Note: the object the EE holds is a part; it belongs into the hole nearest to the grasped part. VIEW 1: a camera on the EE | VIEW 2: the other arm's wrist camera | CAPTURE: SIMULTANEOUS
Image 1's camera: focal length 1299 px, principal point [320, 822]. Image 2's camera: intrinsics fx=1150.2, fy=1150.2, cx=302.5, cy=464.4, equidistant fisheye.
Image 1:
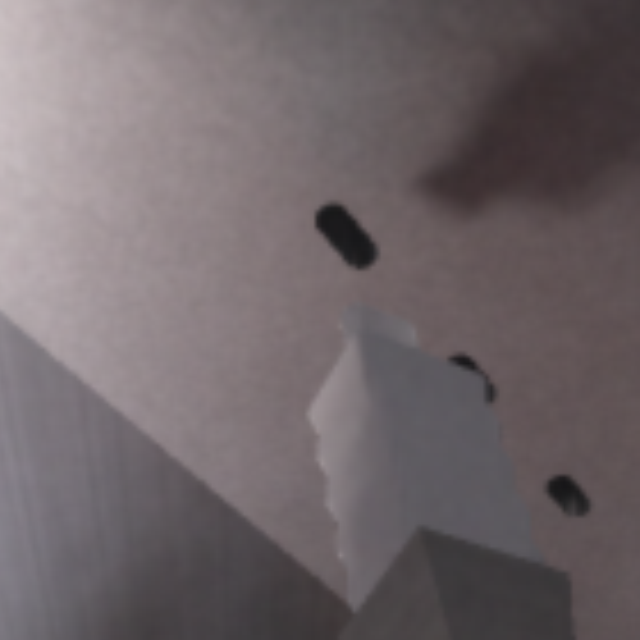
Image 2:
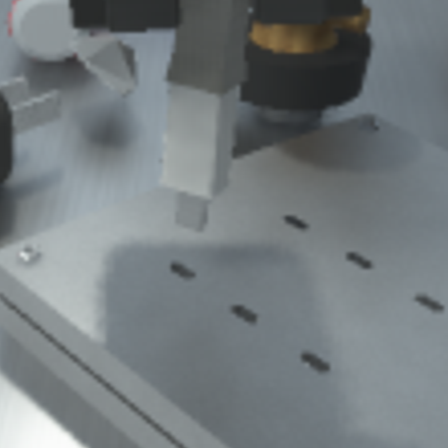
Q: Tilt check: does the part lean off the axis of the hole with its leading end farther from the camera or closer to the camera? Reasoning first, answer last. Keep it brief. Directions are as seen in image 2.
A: If it were straight, the part would be seen about 59° from end-on
It's seen about 62° from end-on
Its back end leans 62 - 59 = 3° farther from the camera, so its leading end points closer to the camera
So: closer
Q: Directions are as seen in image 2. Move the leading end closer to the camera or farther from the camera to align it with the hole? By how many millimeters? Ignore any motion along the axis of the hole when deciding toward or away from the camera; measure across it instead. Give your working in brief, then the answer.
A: Image 2: leading end at [190, 226], hole at [181, 270]
Image 1: leading end at [377, 323], hole at [346, 236]
Let g be the gap along the axis, d the offset away from image 2's camera, and s the offset to the right in image 2
s ≈ 1.4 mm
In image 2 it looks 7.5 mm out along the axis: 0.84 g + 0.54 d = 7.5
In image 1 it looks 5.6 mm out along the axis: 0.57 g - 0.82 d + 0.11 s = 5.6
Solving: g = 9.1 mm, d = -0.3 mm
So: farther, 0.3 mm
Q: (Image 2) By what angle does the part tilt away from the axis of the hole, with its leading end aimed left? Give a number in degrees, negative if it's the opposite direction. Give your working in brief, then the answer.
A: Leading end at [190, 226]
30 mm back along its center line: [208, 57]
If it were straight, that would be at [192, 60]
The difference has a component of 15.4 px right
At about 6.5 px/mm, that's 15.4 / 6.5 = 2.4 mm
Its back end leans asin(2.4 / 30) = 5° that way, so its leading end points left
So: 5
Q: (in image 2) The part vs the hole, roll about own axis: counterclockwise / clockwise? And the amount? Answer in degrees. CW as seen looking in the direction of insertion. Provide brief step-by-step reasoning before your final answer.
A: Across its leading end, its midline runs from [176, 221] to [205, 230]
Matched to the hole, that would run from [180, 219] to [200, 232]
So it's rolled about 24° counterclockwise
So: counterclockwise, 24°
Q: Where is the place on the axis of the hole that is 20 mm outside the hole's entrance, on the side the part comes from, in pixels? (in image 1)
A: [368, 432]
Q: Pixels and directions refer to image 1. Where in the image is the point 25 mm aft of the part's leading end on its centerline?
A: [448, 590]
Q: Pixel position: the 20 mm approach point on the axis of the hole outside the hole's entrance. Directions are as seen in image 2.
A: [182, 167]
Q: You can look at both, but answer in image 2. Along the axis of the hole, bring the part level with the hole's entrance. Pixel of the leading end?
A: [190, 271]
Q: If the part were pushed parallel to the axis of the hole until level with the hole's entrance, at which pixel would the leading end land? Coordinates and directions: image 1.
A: [366, 240]
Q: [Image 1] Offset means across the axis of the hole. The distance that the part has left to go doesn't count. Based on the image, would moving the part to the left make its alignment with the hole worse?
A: No
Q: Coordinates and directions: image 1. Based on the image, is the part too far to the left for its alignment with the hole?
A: No
